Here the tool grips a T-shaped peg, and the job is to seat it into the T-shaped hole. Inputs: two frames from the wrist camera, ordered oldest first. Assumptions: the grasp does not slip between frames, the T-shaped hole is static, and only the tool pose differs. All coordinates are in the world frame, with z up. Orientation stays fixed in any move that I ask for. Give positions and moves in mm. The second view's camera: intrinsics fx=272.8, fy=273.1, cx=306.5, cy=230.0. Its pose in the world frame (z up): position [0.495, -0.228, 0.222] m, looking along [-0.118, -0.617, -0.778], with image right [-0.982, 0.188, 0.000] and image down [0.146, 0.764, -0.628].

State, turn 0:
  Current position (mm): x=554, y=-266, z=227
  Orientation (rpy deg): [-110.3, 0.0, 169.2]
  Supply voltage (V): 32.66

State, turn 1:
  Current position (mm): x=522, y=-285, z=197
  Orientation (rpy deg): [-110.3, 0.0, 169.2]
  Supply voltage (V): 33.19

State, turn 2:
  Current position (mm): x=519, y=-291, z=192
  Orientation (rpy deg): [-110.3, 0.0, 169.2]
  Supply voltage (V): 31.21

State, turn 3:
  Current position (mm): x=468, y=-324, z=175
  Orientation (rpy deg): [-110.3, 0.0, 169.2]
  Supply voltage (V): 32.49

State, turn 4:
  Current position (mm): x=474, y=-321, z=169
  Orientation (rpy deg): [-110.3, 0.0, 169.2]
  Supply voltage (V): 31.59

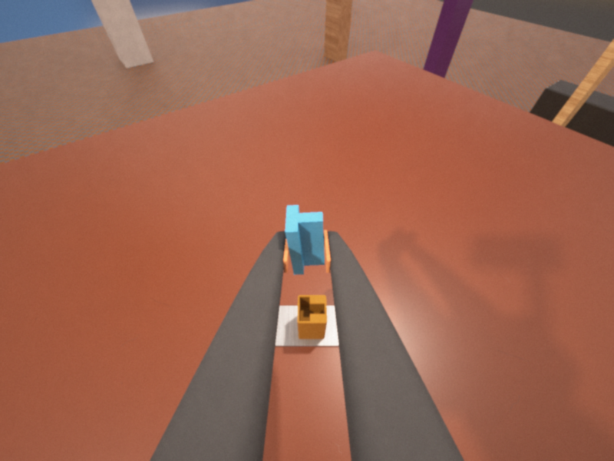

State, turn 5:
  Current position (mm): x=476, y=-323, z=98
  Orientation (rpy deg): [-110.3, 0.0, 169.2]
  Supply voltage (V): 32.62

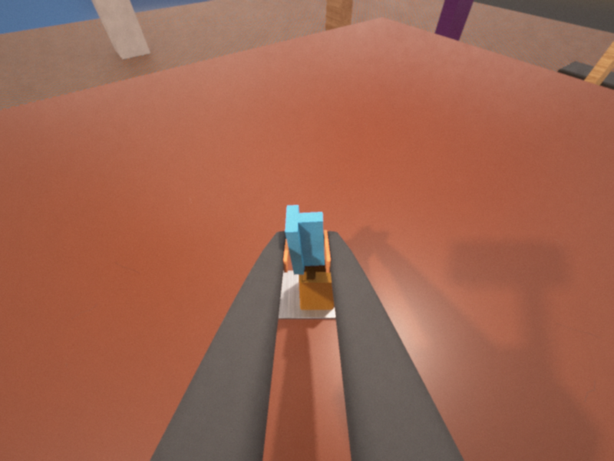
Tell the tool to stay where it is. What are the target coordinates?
x=476, y=-323, z=98

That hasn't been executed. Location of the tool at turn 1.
x=522, y=-285, z=197
